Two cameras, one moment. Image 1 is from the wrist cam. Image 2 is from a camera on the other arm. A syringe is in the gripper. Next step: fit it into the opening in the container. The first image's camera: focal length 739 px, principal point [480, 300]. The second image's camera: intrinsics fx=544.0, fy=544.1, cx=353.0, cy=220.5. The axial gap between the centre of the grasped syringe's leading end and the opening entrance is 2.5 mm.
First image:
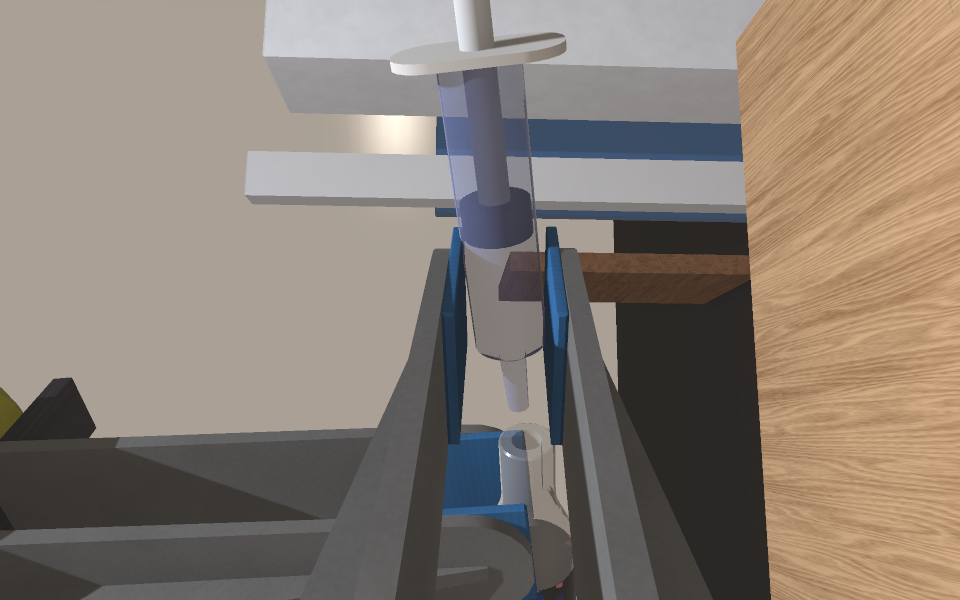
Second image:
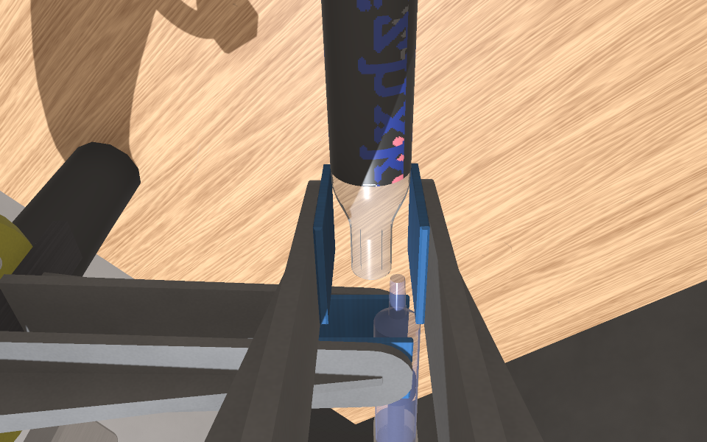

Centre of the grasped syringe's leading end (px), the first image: [518, 405]
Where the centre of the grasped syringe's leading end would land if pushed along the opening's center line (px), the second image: [397, 270]
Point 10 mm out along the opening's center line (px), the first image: [525, 396]

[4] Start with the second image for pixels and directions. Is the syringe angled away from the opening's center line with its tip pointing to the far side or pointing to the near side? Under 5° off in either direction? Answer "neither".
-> neither
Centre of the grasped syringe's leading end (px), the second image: [397, 278]
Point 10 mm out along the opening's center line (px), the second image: [371, 296]
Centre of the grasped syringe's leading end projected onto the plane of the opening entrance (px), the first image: [518, 416]
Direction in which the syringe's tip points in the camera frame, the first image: [0.12, 0.86, 0.49]
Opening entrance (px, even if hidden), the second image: [371, 267]

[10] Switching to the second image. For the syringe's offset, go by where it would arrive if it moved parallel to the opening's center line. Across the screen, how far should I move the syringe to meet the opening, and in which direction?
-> 6.9 mm to the left
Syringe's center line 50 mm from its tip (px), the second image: [396, 408]

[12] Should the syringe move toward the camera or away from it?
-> away

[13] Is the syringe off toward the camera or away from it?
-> toward
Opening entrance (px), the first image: [526, 439]
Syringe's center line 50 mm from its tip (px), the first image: [489, 152]
